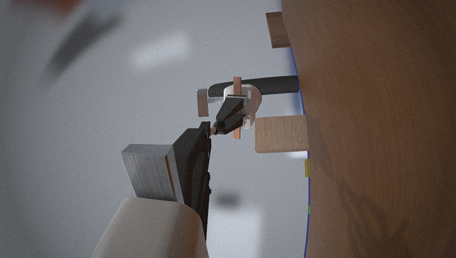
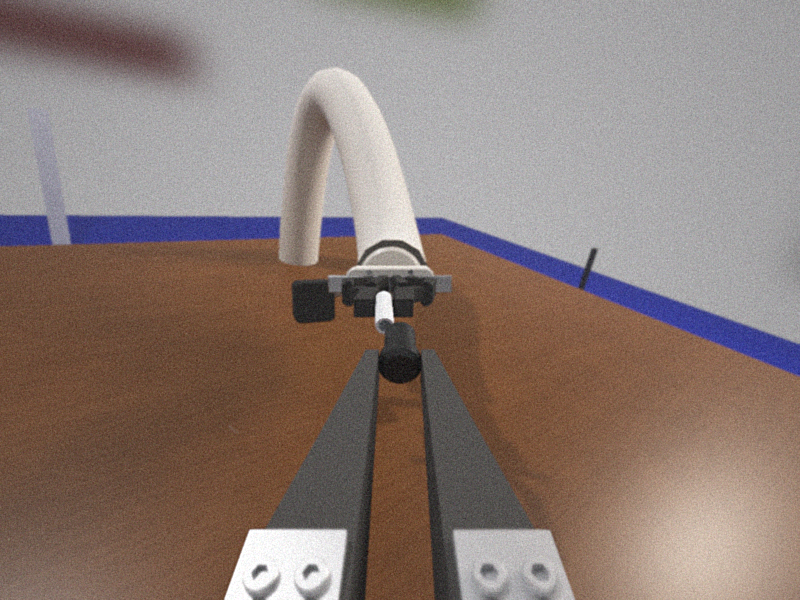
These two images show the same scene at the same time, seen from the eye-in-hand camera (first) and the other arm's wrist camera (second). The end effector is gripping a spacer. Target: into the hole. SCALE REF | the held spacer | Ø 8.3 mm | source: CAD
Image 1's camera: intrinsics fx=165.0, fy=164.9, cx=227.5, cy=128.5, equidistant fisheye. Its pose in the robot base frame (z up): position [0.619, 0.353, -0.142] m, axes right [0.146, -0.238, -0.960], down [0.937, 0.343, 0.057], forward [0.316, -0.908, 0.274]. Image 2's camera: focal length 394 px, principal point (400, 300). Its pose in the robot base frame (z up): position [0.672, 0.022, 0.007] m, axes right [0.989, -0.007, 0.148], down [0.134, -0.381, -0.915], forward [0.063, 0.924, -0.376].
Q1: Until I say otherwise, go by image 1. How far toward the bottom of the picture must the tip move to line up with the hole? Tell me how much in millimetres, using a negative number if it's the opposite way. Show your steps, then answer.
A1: Tip at (212, 129), hole at (214, 130)
Gap along the axis ≈ 13.5 mm
Pushed straight in, it lands at (216, 125)
Its miss has a component of 5.1 px toward the top of the picture
Scale that way ≈ 0.74 px/mm
Offset = 5.1 / 0.74 = 6.9 mm
Answer: 6.9
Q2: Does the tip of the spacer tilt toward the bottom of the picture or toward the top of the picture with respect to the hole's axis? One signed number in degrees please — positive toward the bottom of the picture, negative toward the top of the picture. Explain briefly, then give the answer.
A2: Tip at (212, 129)
10 mm back along its center line: (209, 132)
If it were straight, that would be at (209, 132)
The difference has a component of 0.5 px toward the top of the picture
At about 0.82 px/mm, that's 0.5 / 0.82 = 0.6 mm
Its rear end leans asin(0.6 / 10) = 3° that way, so its tip points toward the bottom of the picture
Answer: 3
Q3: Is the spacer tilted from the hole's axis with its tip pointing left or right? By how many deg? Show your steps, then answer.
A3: Tip at (212, 129)
10 mm back along its center line: (209, 132)
If it were straight, that would be at (209, 132)
The difference has a component of 0.1 px right
At about 0.83 px/mm, that's 0.1 / 0.83 = 0.1 mm
Its rear end leans asin(0.1 / 10) = 1° that way, so its tip points left
Answer: Left, 1°
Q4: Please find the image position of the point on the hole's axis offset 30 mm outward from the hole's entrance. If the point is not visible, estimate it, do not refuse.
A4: (205, 140)
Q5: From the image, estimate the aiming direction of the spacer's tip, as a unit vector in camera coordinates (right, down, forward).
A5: [0.27, -0.30, 0.92]
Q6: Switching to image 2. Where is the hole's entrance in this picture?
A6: (399, 334)
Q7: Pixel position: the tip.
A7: (384, 326)
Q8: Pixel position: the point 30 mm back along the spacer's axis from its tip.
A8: (383, 299)
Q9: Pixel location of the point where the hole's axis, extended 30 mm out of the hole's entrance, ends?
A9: (399, 303)
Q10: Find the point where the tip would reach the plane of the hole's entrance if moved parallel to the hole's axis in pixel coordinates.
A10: (383, 341)
